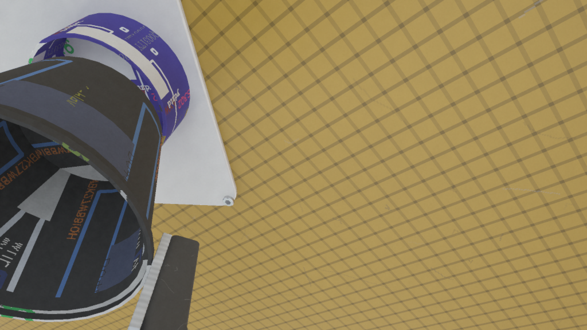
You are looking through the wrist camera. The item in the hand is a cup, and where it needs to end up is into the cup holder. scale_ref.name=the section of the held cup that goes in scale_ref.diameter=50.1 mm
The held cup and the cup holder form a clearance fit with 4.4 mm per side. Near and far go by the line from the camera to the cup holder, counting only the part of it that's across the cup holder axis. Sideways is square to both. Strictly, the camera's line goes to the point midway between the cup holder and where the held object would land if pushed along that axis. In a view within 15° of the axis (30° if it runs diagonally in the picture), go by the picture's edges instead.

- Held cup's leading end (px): (89, 125)
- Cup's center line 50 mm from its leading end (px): (6, 226)
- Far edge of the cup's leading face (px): (49, 161)
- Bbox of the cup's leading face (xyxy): [13, 56, 162, 181]
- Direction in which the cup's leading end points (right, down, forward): [0.00, -0.58, 0.81]
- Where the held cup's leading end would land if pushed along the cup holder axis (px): (130, 89)
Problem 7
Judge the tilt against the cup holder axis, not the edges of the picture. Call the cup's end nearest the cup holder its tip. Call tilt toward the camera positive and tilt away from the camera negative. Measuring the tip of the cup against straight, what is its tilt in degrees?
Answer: -11°
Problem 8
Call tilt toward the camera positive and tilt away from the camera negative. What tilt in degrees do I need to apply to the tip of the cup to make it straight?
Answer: +11°
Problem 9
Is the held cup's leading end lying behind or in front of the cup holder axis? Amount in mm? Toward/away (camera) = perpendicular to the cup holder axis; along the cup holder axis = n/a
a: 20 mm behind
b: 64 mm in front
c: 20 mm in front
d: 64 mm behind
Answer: c
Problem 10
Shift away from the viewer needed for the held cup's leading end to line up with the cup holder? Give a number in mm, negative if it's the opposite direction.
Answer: 20
